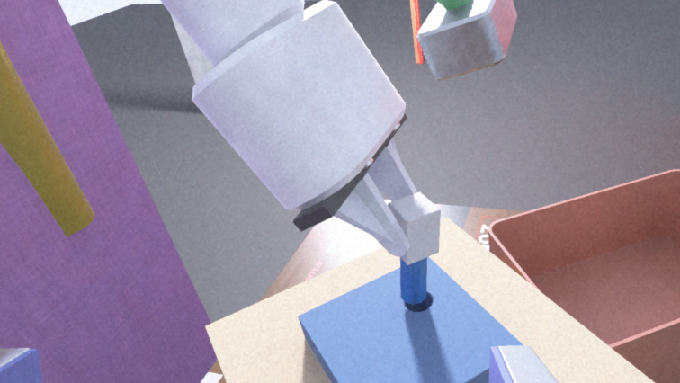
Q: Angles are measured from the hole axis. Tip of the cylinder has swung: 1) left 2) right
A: 1
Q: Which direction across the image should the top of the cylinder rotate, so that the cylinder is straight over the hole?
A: Left
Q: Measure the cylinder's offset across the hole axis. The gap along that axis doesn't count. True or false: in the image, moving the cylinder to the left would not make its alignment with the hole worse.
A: False
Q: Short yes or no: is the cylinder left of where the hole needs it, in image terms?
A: Yes
